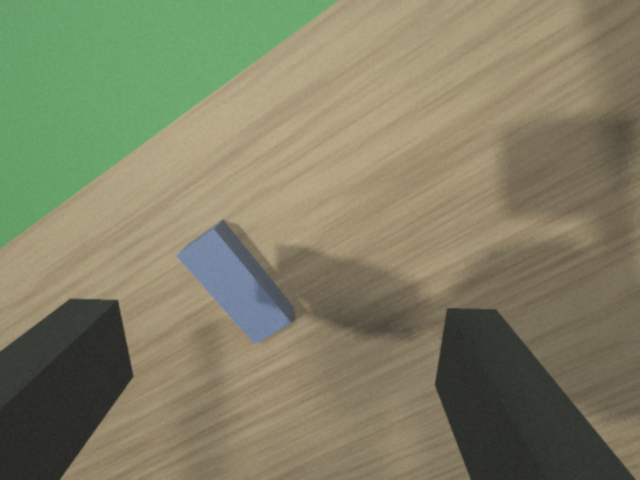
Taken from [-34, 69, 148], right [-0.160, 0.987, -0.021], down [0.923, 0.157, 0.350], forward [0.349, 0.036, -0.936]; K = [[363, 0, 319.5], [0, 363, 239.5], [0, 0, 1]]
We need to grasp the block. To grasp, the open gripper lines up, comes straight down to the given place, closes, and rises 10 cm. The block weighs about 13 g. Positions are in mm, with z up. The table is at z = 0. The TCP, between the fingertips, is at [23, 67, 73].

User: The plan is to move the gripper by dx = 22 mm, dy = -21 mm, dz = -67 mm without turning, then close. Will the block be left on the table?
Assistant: No

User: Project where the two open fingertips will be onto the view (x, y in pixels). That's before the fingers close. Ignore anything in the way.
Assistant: [159, 281] and [336, 286]
